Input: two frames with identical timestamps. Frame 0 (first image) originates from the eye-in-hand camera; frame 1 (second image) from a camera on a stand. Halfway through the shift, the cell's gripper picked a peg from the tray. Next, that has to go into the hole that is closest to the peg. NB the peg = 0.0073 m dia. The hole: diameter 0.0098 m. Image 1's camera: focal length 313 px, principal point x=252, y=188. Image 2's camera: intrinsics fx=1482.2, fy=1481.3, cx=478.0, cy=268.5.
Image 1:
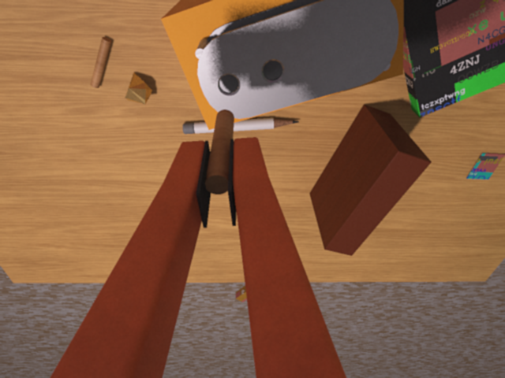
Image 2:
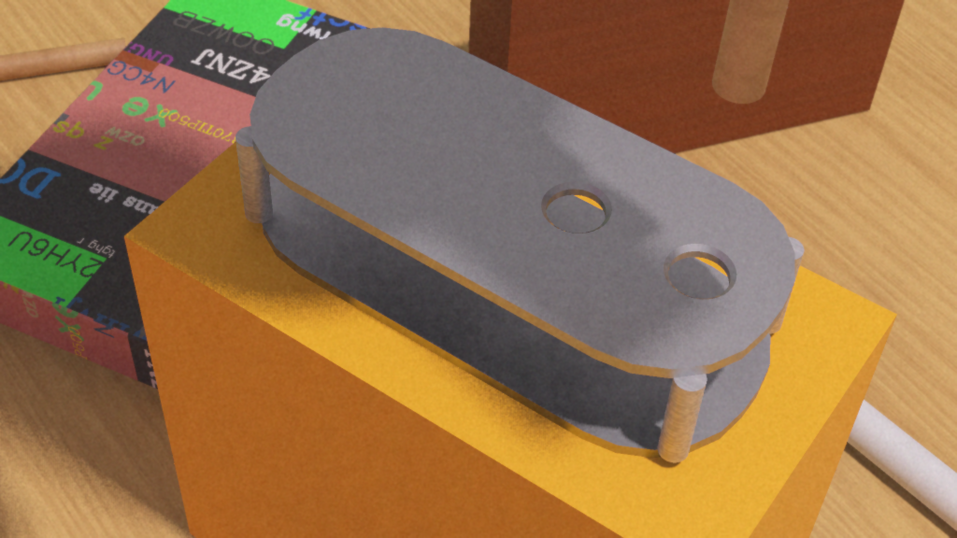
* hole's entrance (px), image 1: x=229, y=84
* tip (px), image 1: x=225, y=117
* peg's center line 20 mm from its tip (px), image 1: x=222, y=143
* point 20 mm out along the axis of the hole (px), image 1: x=227, y=100
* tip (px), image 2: x=738, y=85
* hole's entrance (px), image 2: x=700, y=271
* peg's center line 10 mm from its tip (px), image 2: x=752, y=28
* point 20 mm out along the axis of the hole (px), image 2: x=719, y=182
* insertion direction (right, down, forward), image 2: [-0.03, 0.65, 0.76]
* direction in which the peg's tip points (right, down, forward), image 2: [-0.05, 0.65, 0.76]
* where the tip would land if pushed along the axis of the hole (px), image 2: x=696, y=274
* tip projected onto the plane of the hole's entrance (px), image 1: x=228, y=83
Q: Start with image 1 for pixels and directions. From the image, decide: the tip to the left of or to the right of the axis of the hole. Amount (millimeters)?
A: left, 0.3 mm
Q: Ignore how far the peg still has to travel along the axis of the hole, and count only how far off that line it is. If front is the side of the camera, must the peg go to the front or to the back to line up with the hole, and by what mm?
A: To the back, 0.9 mm.
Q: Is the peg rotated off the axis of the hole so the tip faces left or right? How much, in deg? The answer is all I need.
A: right, 0.6°
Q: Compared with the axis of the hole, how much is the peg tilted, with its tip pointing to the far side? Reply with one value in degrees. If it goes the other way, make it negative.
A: -0.6
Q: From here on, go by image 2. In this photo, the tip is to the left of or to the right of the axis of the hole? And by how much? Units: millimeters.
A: left, 0.4 mm
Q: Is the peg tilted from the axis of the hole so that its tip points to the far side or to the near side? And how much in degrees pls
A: 0.0°
